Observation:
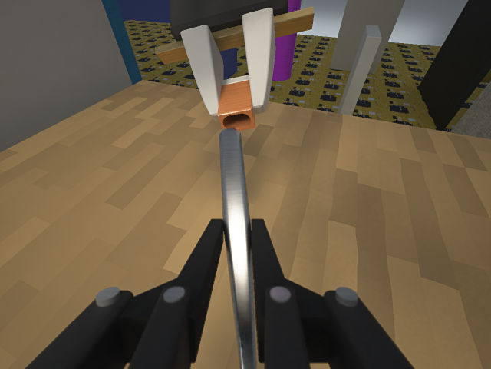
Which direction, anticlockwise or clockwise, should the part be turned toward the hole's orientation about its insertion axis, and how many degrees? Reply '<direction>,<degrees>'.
anticlockwise,12
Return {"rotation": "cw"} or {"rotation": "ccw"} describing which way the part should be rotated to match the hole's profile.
{"rotation": "ccw"}
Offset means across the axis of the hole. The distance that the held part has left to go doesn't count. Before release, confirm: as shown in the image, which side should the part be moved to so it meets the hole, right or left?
Right
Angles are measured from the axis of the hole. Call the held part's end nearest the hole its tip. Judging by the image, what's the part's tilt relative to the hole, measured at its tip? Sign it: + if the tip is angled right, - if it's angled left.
-7°
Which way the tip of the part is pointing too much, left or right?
It points too much to the left.
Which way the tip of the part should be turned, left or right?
It should be turned to the right.
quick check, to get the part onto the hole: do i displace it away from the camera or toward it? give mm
away from the camera, 3 mm
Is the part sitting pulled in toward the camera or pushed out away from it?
Pulled in toward the camera, 3 mm.
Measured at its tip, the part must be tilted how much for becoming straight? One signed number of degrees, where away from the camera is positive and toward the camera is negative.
+9°
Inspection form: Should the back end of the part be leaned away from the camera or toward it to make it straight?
The back end should be leaned 9° toward the camera.
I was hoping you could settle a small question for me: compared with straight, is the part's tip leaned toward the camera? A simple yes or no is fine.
Yes
